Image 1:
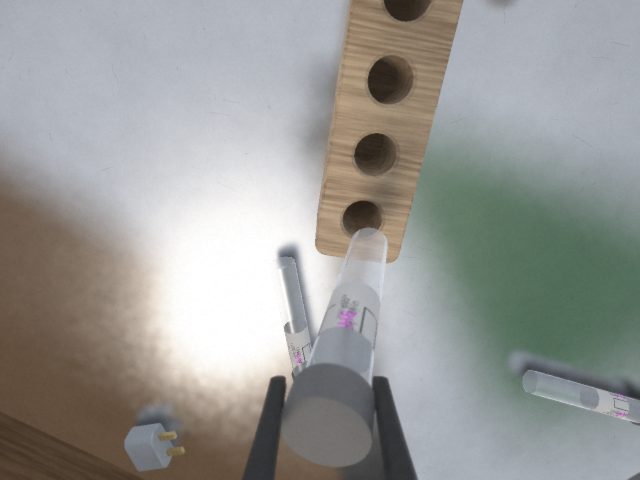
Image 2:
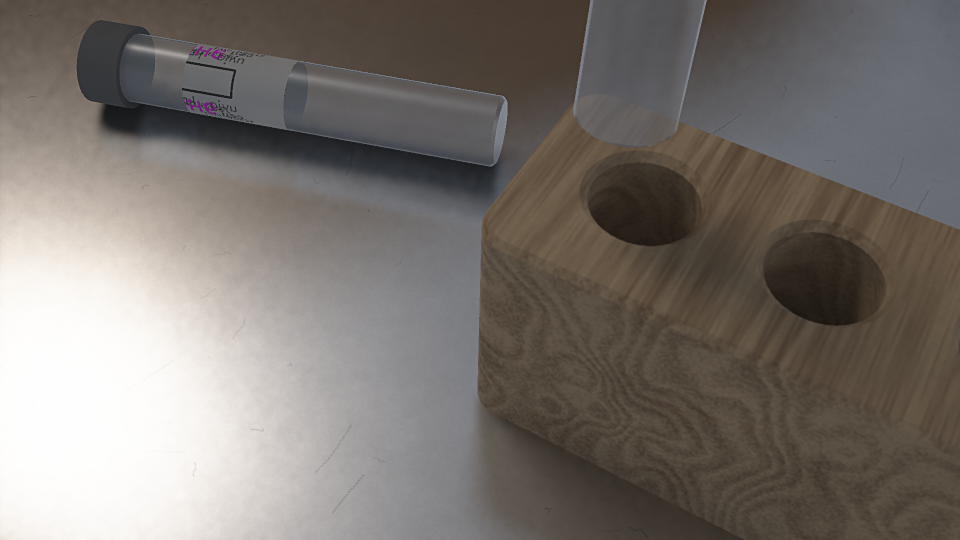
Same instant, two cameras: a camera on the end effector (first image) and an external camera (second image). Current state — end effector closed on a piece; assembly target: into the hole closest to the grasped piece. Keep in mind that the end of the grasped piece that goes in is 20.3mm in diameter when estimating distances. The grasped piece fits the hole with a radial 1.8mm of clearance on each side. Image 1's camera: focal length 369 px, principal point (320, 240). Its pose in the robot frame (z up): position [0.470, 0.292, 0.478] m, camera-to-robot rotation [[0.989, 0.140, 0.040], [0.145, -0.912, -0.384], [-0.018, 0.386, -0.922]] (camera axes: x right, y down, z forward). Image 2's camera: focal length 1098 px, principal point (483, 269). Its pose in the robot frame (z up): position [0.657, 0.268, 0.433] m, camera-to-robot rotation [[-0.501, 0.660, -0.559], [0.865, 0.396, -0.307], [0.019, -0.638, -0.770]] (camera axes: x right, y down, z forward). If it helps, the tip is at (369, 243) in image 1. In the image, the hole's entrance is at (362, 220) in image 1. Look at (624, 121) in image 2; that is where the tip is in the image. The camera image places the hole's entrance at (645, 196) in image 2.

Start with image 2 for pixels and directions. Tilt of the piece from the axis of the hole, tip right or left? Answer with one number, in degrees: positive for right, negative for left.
-1

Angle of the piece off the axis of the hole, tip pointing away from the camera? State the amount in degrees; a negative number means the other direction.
-11

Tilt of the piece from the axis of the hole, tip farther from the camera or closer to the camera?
closer
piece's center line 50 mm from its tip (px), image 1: (358, 289)
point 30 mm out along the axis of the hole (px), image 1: (367, 239)
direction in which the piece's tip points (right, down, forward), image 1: [0.21, -0.38, 0.90]
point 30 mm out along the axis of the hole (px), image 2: (666, 86)
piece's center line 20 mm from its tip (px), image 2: (642, 27)
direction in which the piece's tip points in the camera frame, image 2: [-0.08, 0.77, 0.64]
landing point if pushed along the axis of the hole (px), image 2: (612, 195)
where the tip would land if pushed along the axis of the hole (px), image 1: (365, 230)

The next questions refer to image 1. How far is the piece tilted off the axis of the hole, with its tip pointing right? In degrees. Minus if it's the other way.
11

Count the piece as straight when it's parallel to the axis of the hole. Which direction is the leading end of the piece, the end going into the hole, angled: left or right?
right
